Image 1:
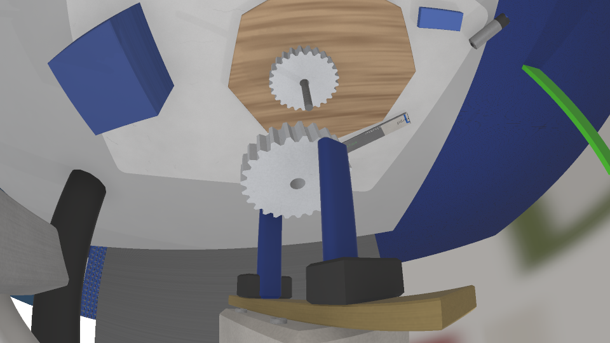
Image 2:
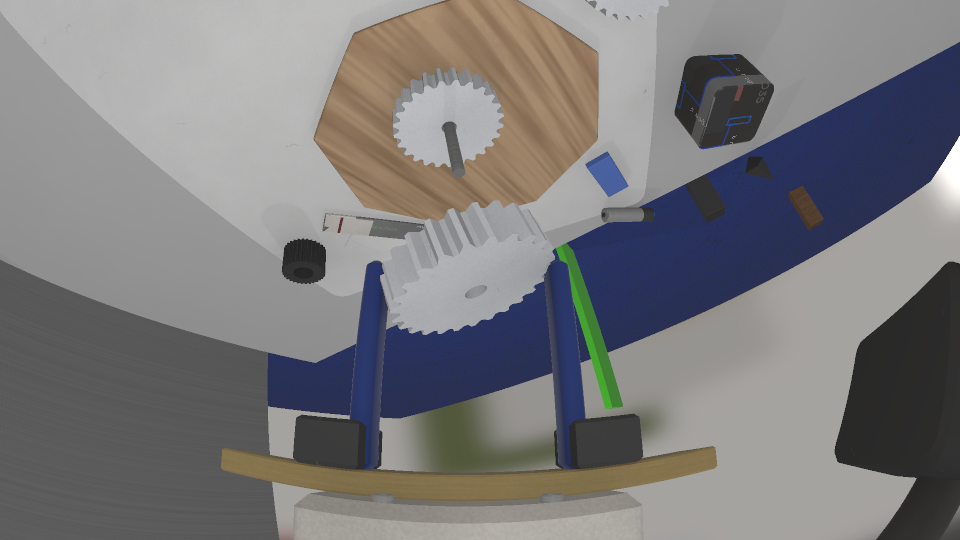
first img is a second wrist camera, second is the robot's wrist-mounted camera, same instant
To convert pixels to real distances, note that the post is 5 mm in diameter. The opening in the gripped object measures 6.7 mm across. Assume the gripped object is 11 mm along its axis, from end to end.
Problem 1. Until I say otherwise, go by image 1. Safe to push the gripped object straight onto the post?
No. Tilt the gripped object's tail end 6 deg left and 9 deg away from the camera, pivoting on its leading end. Shift the gripped object 11.9 mm right and 1.8 mm away from the camera. Then guide it straight on.
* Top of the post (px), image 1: (309, 107)
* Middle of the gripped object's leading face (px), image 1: (293, 167)
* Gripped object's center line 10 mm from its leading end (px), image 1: (297, 182)
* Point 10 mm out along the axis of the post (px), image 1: (310, 118)
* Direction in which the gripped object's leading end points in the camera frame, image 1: [-0.18, -0.66, 0.73]
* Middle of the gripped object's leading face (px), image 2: (462, 260)
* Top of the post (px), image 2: (459, 173)
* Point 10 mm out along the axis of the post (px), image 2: (463, 191)
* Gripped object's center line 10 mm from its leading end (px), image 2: (474, 288)
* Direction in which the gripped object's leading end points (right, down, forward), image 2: [-0.37, -0.80, 0.47]
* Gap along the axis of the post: 45.7 mm
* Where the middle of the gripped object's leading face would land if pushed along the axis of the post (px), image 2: (442, 155)
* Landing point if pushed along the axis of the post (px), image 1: (289, 108)
